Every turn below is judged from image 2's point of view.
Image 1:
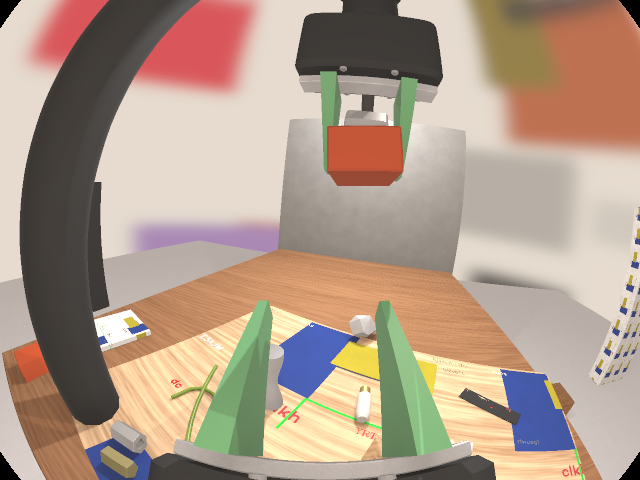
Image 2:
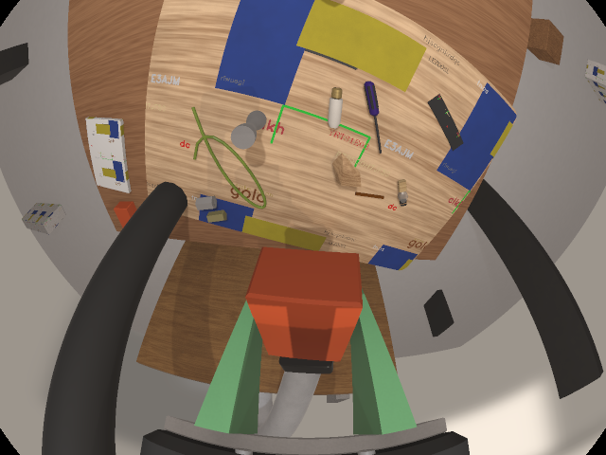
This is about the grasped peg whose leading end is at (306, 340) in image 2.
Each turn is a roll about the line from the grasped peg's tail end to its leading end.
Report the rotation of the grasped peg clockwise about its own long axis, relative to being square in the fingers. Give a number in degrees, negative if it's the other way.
+6
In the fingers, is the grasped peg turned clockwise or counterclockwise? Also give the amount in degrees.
Clockwise, 6°
